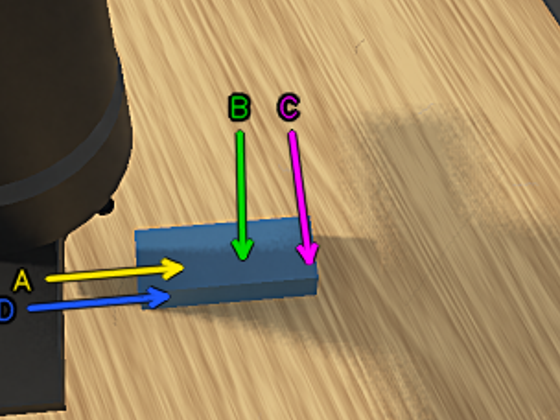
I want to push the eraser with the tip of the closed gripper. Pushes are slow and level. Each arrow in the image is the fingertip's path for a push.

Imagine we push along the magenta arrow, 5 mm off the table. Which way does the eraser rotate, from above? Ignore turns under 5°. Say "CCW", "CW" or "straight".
CW
